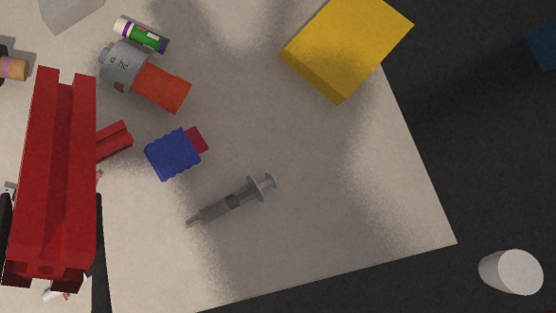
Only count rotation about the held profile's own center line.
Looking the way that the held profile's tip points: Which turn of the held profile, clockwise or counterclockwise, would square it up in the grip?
counterclockwise
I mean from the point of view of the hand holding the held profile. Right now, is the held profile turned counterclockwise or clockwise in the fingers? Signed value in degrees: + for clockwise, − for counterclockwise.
+15
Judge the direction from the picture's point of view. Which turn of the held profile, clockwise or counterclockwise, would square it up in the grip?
counterclockwise
